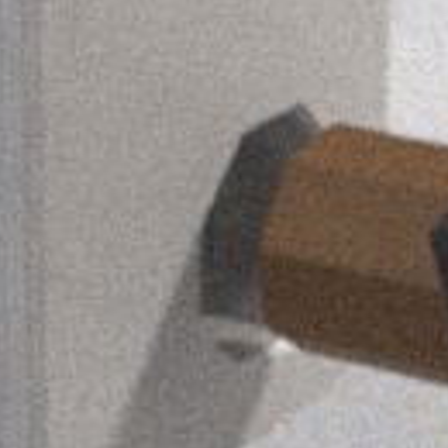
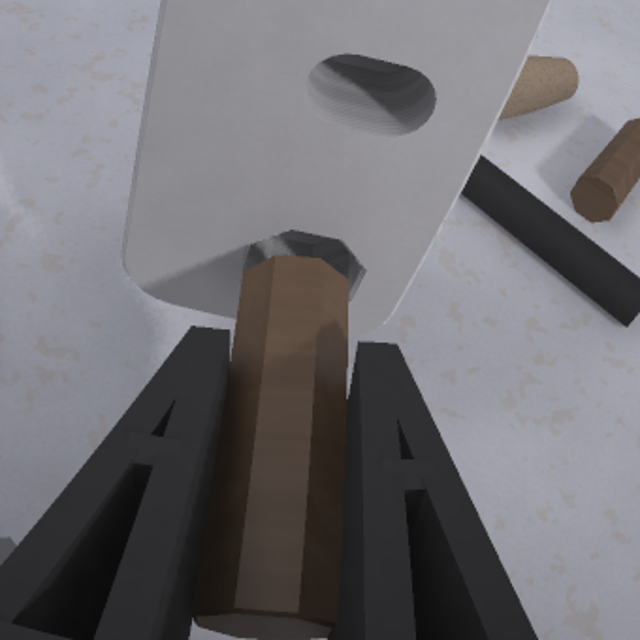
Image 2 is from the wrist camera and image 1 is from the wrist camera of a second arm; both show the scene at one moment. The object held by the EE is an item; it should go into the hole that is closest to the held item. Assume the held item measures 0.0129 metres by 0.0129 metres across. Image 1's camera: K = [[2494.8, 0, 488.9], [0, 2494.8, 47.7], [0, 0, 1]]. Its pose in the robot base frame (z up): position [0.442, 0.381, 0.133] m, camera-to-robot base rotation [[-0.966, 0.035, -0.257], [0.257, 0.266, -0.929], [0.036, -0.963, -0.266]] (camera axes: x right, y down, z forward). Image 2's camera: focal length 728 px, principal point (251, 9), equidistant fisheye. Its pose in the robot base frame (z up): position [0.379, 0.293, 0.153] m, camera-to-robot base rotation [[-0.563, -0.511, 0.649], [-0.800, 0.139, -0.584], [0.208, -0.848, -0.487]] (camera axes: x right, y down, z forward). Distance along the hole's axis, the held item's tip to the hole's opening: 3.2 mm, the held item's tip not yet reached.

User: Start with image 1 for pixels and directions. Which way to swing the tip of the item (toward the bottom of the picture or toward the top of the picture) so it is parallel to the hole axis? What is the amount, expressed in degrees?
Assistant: 1° down
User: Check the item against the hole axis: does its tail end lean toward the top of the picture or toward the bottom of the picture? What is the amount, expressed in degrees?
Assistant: 1° down
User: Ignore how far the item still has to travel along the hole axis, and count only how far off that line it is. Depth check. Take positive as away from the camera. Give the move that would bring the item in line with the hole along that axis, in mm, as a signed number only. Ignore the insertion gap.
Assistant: +1
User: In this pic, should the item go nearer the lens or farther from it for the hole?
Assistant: Farther
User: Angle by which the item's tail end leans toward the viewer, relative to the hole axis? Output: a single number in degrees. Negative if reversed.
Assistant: -1
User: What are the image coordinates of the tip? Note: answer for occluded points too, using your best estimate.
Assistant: (312, 235)
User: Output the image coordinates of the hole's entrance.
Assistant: (273, 239)
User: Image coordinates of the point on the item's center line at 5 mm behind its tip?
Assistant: (386, 252)
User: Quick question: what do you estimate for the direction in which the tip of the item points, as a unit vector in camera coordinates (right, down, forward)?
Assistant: [-0.90, -0.16, 0.41]
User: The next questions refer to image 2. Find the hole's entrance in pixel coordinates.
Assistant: (300, 274)
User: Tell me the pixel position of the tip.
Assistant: (295, 287)
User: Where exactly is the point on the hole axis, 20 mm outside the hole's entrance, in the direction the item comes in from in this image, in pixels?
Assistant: (288, 406)
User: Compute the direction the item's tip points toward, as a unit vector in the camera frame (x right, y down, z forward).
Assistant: [0.10, -0.49, 0.87]
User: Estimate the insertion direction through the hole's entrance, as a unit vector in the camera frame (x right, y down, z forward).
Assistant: [0.11, -0.47, 0.87]
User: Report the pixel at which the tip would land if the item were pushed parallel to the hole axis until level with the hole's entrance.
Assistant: (296, 268)
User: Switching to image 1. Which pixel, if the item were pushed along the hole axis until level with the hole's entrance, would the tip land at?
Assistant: (266, 225)
